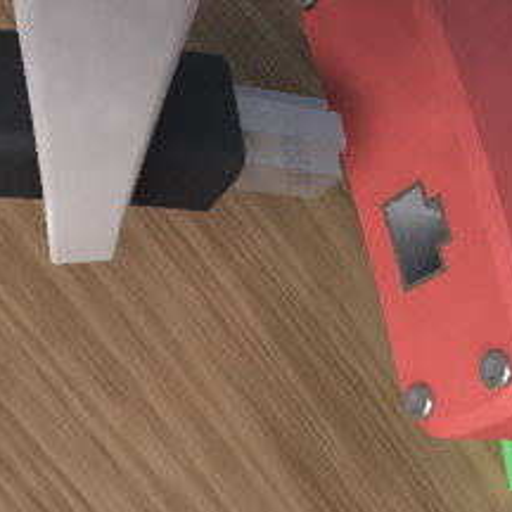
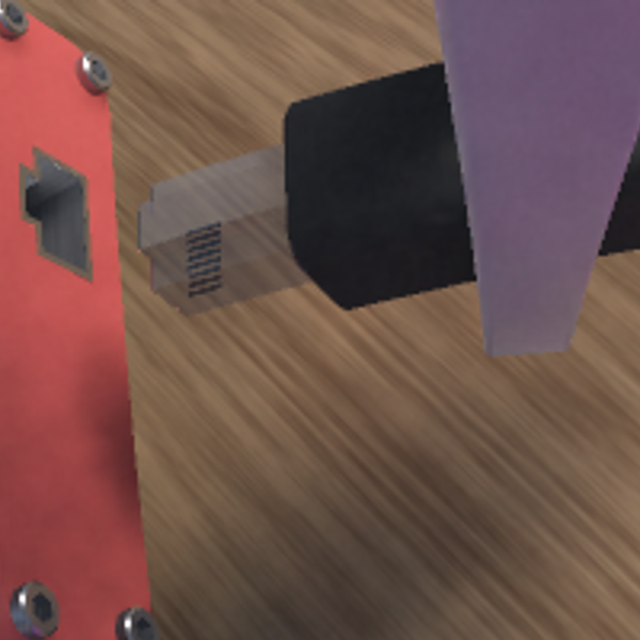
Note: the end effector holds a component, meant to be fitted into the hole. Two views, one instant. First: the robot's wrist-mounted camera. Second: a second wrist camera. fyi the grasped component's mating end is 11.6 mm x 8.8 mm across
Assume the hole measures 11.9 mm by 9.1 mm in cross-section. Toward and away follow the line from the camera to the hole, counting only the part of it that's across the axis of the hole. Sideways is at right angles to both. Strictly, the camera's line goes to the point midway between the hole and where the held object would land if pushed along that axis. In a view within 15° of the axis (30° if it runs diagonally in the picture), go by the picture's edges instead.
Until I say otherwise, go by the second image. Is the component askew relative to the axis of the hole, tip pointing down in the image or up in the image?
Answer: up

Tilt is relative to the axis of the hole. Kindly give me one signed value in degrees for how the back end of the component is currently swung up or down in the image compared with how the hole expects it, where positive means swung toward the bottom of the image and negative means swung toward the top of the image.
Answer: +8°

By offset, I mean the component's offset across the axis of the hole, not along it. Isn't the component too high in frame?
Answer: No

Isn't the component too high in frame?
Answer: No

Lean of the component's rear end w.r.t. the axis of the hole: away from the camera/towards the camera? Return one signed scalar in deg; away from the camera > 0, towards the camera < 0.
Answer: 3

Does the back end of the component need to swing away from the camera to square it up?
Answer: No

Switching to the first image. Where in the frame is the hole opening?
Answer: (413, 236)

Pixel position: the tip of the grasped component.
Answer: (323, 150)

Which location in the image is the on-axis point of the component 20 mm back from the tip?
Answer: (178, 128)

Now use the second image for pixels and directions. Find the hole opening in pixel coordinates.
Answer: (62, 213)

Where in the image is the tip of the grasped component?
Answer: (166, 251)

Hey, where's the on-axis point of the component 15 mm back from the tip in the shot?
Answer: (314, 208)

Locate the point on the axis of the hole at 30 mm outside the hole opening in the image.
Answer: (317, 87)

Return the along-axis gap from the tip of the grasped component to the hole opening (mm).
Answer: 12

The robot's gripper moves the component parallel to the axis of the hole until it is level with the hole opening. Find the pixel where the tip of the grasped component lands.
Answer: (65, 302)

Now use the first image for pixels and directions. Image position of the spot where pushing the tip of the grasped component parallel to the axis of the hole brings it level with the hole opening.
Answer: (394, 164)

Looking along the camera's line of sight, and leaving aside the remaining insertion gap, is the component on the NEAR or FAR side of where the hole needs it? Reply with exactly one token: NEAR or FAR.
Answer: FAR

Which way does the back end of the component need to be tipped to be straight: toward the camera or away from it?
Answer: The back end needs to be tipped toward the camera.

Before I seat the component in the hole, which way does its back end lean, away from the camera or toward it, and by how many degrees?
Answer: Away from the camera, by 9 degrees.

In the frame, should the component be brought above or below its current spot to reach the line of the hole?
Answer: Below

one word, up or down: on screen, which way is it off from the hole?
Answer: up
